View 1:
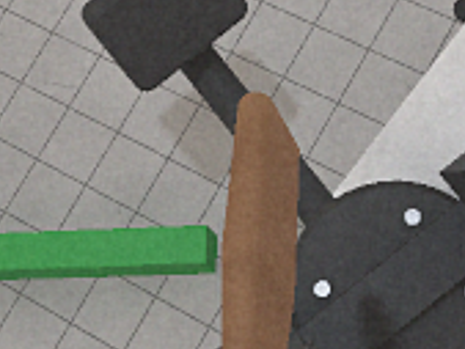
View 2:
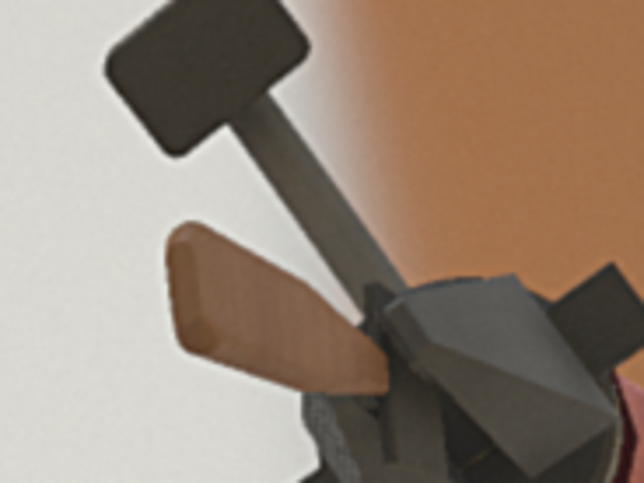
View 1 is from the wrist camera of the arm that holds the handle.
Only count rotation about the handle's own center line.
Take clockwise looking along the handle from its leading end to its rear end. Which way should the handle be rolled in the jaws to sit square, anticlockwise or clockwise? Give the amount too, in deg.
anticlockwise, 27 deg

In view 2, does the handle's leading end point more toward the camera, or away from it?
toward
